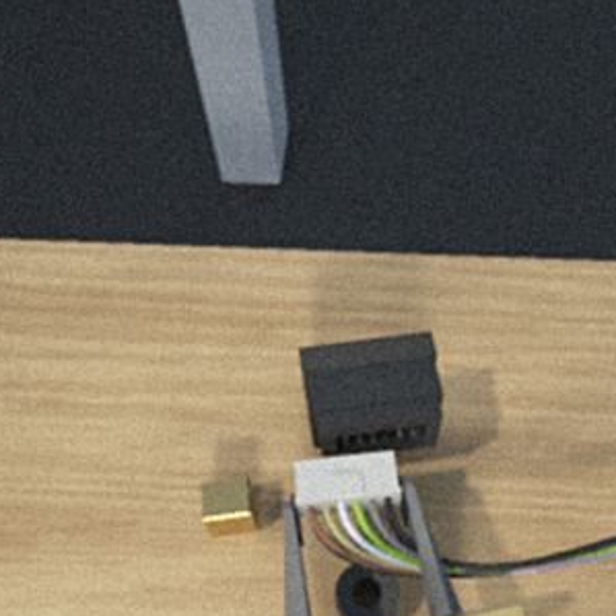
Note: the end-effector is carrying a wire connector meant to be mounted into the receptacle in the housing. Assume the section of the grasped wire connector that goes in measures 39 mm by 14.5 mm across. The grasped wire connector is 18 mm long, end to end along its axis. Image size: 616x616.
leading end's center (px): [344, 463]
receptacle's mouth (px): [381, 438]
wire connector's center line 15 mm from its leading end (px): [348, 497]
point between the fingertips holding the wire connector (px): [346, 492]
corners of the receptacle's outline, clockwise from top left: [335, 436], [426, 423], [423, 441], [336, 453]
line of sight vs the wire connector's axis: 65 degrees
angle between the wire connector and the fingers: 6 degrees
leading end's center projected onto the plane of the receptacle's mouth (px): [339, 433]
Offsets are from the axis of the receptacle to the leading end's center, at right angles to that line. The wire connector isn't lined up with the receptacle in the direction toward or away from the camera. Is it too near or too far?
Too near
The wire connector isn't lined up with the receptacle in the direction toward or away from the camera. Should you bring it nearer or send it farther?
Farther
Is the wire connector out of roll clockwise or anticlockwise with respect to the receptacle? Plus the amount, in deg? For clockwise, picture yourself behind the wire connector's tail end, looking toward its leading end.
anticlockwise, 1 degree
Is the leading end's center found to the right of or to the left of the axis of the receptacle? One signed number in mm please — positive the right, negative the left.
-16.8
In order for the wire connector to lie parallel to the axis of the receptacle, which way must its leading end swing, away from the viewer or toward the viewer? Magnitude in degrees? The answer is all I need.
away, 2 degrees
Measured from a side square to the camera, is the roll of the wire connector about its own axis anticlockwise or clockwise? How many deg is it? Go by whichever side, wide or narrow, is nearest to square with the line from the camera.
0 degrees
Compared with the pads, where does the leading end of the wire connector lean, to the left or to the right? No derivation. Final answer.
right
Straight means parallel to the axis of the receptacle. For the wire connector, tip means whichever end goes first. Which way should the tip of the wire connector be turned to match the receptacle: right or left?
Left
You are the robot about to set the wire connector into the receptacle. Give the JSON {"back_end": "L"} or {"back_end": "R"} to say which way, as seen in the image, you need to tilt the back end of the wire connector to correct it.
{"back_end": "R"}
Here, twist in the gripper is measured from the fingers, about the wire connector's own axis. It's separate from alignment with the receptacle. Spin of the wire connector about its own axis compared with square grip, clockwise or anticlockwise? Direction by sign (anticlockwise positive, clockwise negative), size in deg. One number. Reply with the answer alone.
0
